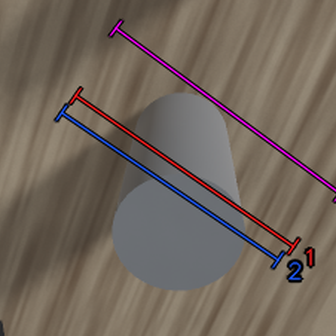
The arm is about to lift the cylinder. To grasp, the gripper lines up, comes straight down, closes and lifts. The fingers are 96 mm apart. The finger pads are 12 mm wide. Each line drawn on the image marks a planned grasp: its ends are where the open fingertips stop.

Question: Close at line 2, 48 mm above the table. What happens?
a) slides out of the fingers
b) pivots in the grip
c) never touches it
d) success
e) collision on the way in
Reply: d
